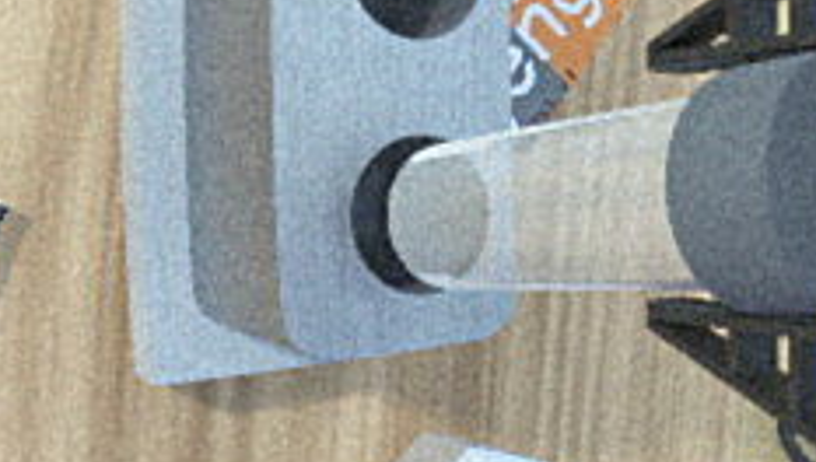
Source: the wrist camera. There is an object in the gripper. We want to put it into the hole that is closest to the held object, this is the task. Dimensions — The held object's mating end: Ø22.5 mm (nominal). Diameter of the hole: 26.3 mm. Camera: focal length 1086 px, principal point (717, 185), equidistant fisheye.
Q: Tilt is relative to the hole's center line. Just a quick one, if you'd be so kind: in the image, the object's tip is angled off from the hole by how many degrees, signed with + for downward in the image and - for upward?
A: +4°
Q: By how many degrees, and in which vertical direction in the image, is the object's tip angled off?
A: 4° down
